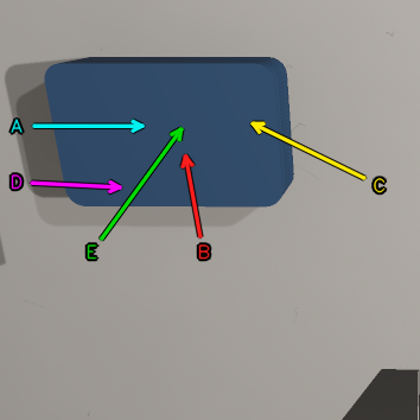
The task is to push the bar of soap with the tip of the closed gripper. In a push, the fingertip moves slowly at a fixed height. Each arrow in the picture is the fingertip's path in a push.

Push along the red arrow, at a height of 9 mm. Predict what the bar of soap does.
It slides along with almost no turn.
